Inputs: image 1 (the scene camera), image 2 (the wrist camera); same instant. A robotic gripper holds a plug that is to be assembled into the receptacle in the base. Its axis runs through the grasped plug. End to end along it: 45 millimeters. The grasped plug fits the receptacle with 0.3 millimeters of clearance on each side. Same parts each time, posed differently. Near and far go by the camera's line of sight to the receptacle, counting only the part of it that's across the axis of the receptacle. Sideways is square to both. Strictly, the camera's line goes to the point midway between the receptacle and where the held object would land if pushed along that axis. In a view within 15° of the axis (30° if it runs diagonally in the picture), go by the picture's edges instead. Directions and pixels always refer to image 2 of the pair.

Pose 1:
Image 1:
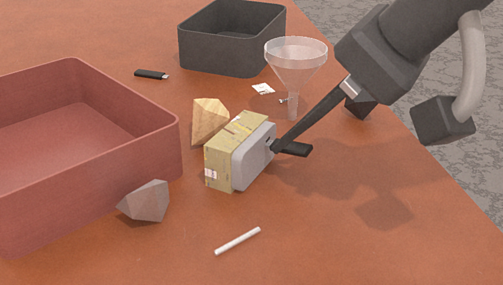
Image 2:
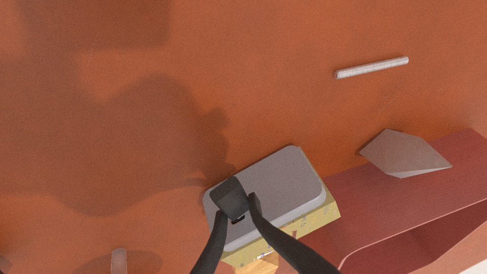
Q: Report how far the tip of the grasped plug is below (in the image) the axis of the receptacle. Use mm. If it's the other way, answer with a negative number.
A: -4

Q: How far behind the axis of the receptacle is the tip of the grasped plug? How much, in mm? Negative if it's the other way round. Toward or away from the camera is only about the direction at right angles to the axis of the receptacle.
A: -1

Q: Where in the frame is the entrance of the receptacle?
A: (238, 219)

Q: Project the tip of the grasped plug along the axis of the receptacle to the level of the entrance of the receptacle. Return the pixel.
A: (243, 214)

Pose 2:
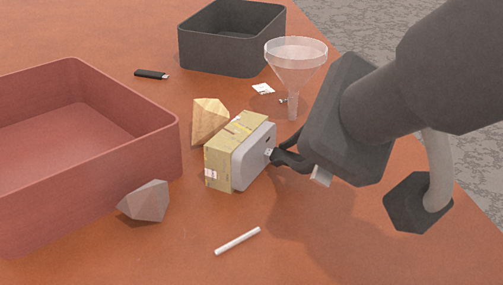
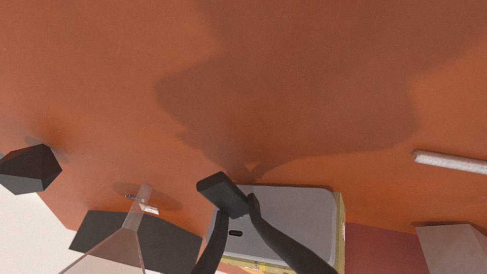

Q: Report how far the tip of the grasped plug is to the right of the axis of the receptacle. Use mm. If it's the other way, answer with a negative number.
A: 7

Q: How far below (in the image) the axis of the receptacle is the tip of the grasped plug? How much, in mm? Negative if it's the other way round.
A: -9

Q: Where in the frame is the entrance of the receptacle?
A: (235, 233)

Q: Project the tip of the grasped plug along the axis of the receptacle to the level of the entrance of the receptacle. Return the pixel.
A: (247, 215)
